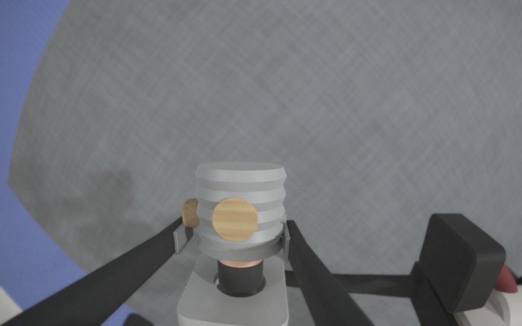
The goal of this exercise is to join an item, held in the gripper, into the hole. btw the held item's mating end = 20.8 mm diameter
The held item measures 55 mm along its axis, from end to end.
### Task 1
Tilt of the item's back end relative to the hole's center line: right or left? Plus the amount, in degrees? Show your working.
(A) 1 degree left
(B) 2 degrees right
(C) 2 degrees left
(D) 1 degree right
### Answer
Leading end at [240, 280]
50 mm back along its center line: [240, 176]
If it were straight, that would be at [244, 179]
The difference has a component of 3.6 px left
At about 2.47 px/mm, that's 3.6 / 2.47 = 1.5 mm
Its back end leans asin(1.5 / 50) = 2° that way, so its leading end points right
So: C
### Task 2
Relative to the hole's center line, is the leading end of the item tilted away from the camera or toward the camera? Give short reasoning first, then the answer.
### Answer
If it were straight, the item would be seen about 51° from end-on
It's seen about 57° from end-on
Its back end leans 57 - 51 = 6° away from the camera, so its leading end points toward the camera
So: Toward
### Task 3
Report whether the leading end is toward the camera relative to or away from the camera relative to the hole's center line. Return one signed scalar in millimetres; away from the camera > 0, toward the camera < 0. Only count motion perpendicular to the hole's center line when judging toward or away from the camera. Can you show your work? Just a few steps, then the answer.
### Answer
Leading end at [240, 280], hole at [239, 280]
Gap along the axis ≈ 2.6 mm
Pushed straight in, it lands at [240, 284]
Its miss has a component of 4.6 px toward the camera
Scale that way ≈ 1.27 px/mm
Offset = 4.6 / 1.27 = 3.6 mm
So: -3.6
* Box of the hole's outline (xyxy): [215, 266, 263, 296]
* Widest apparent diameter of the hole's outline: 48 px
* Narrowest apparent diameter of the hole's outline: 29 px
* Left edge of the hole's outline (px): [215, 279]
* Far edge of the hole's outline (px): [240, 266]
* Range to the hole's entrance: 12.3 cm
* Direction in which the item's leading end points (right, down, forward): [-0.02, 1.00, 0.09]
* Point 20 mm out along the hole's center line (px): [240, 246]
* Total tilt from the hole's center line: 6 degrees
